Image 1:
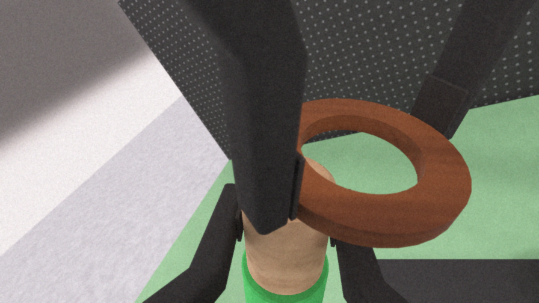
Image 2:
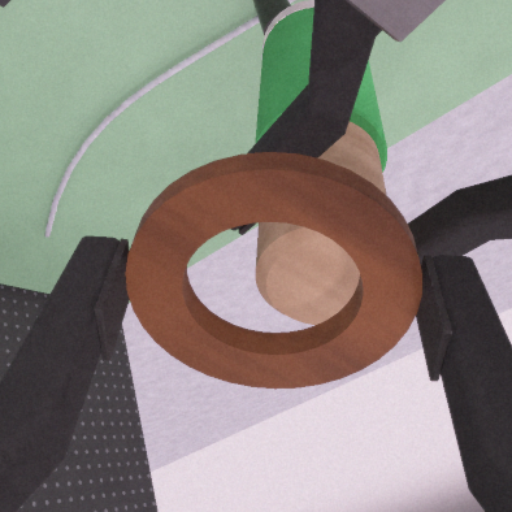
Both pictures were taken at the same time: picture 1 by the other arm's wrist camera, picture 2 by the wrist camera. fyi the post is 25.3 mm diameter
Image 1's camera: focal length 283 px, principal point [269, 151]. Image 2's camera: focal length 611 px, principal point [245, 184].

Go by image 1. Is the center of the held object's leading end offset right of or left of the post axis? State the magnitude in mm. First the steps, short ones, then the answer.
Leading end at [355, 163], post at [287, 178]
Gap along the axis ≈ 8.9 mm
Pushed straight on, it lands at [349, 192]
Its miss has a component of 62.9 px right
Scale that way ≈ 4.07 px/mm
Offset = 62.9 / 4.07 = 15.5 mm
Final answer: 15.5 mm right
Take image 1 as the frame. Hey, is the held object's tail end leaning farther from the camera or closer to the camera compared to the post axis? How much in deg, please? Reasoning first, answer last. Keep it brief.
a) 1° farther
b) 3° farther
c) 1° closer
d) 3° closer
If it were straight, the held object would be seen about 53° from end-on
It's seen about 50° from end-on
Its tail end leans 53 - 50 = 3° closer to the camera, so its leading end points farther from the camera
Final answer: d
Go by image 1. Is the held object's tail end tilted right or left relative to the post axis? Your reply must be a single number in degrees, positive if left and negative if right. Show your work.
Leading end at [355, 163]
10 mm back along its center line: [367, 127]
If it were straight, that would be at [364, 125]
The difference has a component of 2.9 px right
At about 5.17 px/mm, that's 2.9 / 5.17 = 0.6 mm
Its tail end leans asin(0.6 / 10) = 3° that way, so its leading end points left
Final answer: -3
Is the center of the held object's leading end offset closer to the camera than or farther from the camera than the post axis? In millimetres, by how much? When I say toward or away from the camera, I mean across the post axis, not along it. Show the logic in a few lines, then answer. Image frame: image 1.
Image 1: leading end at [355, 163], post at [287, 178]
Image 2: leading end at [272, 272], post at [327, 286]
Let g be the gap along the axis, d the offset away from image 1's camera, and s the offset to the right in image 1
s ≈ 15.5 mm
In image 1 it looks 3.9 mm out along the axis: 0.74 g + 0.66 d - 0.1 s = 3.9
In image 2 it looks -8.0 mm across the axis (right is positive): -0.79 d - 0.61 s = -8.0
Solving: g = 9.0 mm, d = -1.8 mm
Final answer: 1.8 mm closer
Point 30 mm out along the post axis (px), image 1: [292, 63]
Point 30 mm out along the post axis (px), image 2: [337, 454]
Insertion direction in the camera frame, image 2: [0.06, -0.62, 0.78]
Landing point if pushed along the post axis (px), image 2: [274, 231]
